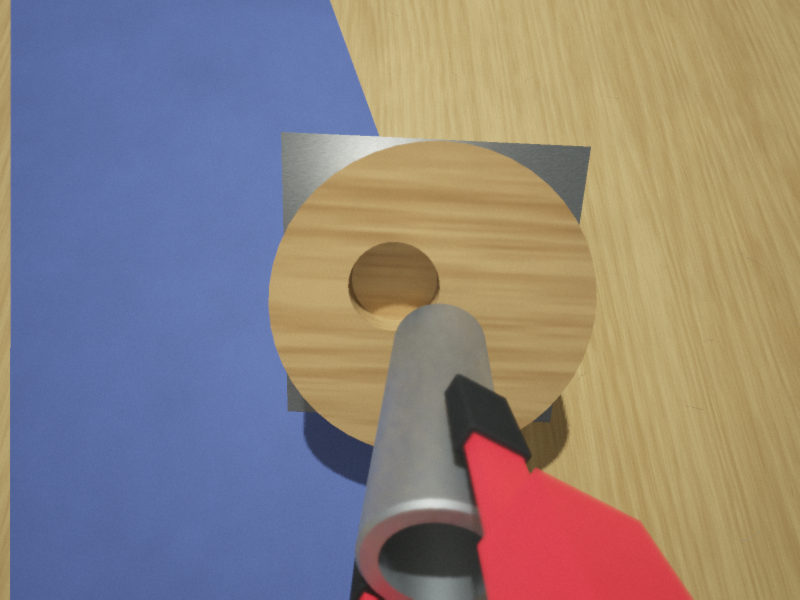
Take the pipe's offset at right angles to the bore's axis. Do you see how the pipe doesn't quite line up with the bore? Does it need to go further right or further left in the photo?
It needs to go further left.
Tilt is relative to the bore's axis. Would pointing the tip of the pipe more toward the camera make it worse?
Yes
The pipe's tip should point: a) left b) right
a
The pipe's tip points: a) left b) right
b
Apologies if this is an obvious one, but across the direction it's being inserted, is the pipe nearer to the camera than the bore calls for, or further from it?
further
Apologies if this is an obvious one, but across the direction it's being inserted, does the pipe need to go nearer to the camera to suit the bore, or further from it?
nearer
